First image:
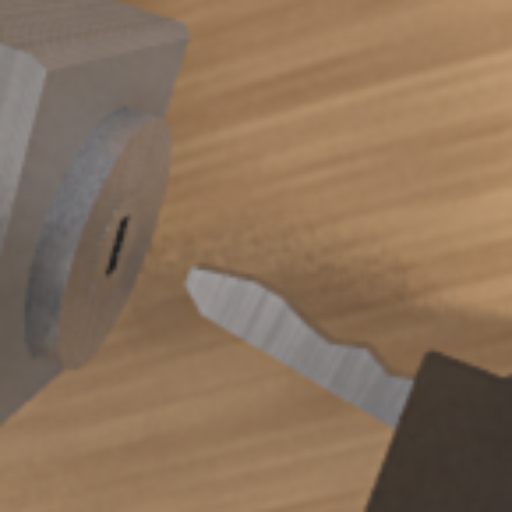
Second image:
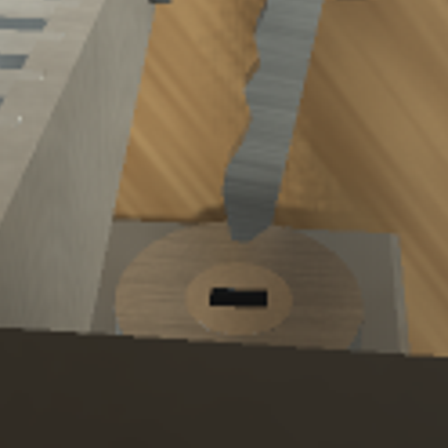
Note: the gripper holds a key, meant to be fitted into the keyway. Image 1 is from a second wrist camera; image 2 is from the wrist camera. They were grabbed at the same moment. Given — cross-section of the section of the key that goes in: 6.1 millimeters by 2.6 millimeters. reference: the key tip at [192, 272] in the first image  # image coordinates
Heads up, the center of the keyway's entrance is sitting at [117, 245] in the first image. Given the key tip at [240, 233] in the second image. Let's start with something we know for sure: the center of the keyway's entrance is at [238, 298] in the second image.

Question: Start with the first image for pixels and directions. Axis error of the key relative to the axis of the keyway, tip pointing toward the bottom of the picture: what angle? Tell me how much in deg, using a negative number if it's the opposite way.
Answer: -10
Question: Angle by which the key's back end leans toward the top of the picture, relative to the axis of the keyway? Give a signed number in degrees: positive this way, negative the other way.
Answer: -10
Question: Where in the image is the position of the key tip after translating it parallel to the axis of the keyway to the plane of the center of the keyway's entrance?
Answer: [117, 245]
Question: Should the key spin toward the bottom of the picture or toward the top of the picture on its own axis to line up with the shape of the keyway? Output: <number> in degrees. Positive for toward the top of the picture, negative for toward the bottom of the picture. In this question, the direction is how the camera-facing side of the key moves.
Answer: -1
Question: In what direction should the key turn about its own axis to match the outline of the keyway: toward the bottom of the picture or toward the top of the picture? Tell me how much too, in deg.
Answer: down, 1°
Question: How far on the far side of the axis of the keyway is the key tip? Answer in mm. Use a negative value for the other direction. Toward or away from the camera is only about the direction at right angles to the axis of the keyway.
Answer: 0
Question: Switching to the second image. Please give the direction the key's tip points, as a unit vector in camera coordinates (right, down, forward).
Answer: [-0.15, 0.87, 0.47]
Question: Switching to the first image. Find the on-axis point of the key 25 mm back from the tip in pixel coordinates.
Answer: [398, 394]
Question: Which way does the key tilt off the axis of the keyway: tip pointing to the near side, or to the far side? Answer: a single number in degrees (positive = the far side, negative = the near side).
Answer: 1
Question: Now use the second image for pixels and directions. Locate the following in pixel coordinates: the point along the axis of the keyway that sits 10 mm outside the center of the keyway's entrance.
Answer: [240, 224]
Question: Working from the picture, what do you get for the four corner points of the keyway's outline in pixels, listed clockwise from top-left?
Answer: [210, 287], [267, 290], [267, 308], [209, 305]
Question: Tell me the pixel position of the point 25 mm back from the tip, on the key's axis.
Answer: [280, 46]
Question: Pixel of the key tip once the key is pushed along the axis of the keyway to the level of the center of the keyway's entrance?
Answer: [238, 297]
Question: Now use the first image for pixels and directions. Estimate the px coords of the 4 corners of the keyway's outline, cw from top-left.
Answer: [120, 219], [130, 213], [114, 269], [104, 277]
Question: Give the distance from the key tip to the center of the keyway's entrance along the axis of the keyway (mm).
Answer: 9 mm
